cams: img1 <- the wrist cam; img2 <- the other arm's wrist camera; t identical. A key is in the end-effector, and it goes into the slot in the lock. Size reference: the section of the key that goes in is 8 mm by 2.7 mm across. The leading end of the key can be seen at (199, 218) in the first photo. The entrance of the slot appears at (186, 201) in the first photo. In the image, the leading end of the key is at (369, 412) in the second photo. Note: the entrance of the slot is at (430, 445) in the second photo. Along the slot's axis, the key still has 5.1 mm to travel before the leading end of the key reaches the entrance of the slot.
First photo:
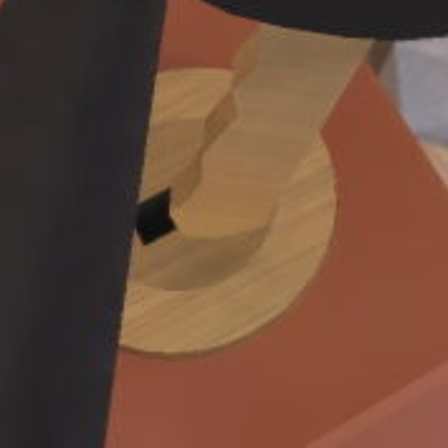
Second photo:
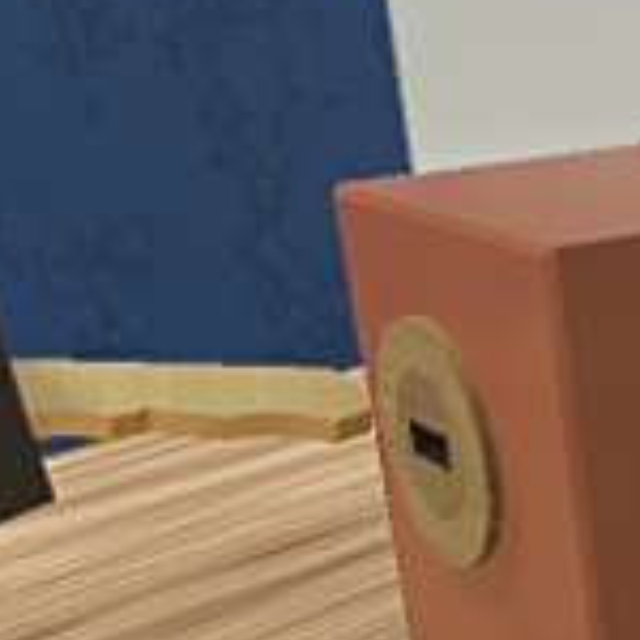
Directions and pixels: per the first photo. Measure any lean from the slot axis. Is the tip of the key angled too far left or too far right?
Too far left

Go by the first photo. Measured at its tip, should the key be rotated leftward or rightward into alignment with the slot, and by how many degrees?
Rightward, 18.5°

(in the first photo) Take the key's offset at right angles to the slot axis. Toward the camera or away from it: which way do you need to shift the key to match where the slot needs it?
Away

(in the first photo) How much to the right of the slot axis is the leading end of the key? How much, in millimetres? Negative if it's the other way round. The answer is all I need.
0.6

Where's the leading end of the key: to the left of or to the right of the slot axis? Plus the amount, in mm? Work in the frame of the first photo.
Right, 0.6 mm

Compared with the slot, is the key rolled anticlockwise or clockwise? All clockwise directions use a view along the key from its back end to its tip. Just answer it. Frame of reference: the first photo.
Clockwise

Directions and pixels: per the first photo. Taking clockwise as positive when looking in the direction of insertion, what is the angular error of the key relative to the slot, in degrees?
29.3°
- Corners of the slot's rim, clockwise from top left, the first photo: (125, 210), (227, 157), (246, 192), (143, 247)
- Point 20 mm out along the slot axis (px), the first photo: (153, 69)
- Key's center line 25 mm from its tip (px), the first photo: (292, 45)
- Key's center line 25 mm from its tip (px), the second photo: (56, 405)
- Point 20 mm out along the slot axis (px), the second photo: (208, 493)
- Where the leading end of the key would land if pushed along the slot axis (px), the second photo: (424, 400)
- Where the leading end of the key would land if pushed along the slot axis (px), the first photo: (206, 248)

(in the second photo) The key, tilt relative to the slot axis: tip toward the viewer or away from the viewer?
Toward

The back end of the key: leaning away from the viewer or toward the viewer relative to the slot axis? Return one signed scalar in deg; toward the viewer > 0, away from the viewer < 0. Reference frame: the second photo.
-14.2

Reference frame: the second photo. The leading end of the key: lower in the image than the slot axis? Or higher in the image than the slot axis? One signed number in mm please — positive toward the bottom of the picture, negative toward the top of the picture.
-3.9

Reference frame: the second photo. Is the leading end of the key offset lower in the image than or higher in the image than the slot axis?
Higher
